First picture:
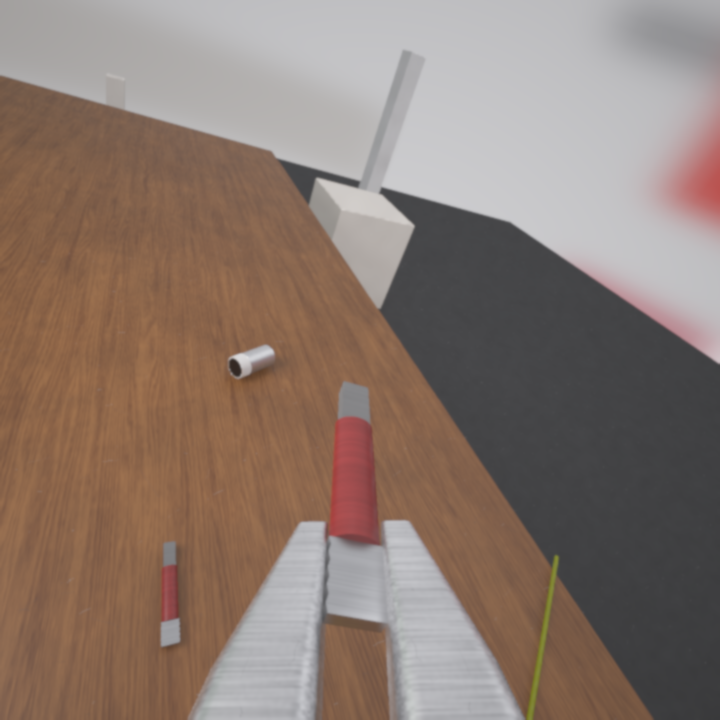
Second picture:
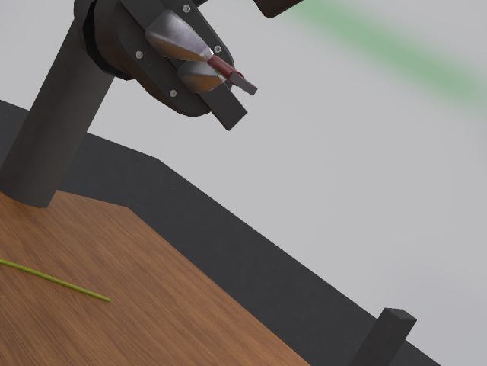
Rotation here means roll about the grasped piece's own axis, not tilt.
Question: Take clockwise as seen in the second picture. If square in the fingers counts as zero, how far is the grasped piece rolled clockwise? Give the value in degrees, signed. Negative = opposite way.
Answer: -19
